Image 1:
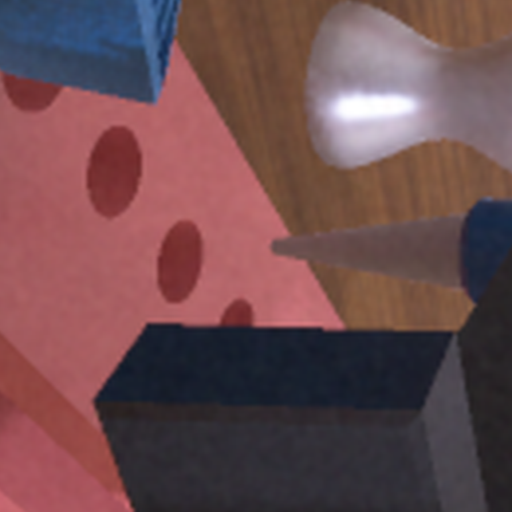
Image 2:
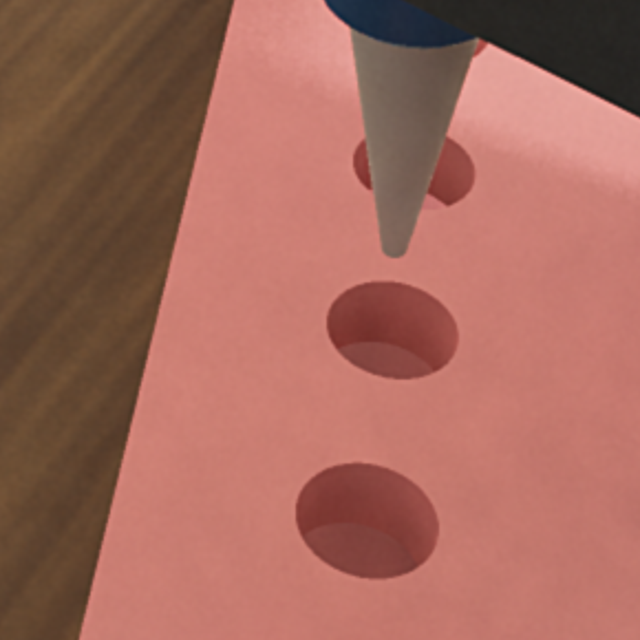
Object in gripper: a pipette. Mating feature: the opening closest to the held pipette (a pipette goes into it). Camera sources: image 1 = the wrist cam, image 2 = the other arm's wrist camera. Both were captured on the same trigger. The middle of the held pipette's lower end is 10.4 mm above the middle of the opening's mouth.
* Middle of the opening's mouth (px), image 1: [180, 261]
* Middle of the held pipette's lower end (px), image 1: [273, 246]
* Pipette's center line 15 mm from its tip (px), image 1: [422, 250]
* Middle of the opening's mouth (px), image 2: [392, 329]
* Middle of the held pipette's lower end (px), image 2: [394, 248]
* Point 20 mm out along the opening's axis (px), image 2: [441, 105]
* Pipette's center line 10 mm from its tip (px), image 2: [405, 129]
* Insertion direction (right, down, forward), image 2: [0.00, 0.73, 0.68]
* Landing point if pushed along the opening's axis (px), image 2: [370, 359]
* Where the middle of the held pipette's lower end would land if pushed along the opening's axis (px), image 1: [173, 236]

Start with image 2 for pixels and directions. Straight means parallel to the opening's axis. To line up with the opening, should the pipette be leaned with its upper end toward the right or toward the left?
Its upper end should be leaned toward the right.

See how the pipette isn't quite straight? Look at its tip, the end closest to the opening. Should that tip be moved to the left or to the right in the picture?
Left

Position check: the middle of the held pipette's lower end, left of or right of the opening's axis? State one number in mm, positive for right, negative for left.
-0.9

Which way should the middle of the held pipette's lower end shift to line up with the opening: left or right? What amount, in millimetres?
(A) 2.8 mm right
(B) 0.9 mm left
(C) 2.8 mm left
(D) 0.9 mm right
D

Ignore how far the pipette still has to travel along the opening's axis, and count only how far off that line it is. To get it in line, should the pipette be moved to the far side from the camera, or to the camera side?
To the far side from the camera, 3.0 mm.

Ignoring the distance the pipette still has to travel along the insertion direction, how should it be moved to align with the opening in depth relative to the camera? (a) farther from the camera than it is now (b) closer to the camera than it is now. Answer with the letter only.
a

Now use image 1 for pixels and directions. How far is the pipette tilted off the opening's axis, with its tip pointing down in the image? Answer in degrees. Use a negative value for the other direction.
+4.1

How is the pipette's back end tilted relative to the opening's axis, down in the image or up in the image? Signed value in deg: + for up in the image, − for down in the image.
+4.1

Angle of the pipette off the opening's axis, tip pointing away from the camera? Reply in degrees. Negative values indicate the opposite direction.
-2.0

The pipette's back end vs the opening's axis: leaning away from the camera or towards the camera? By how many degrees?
2.0° away
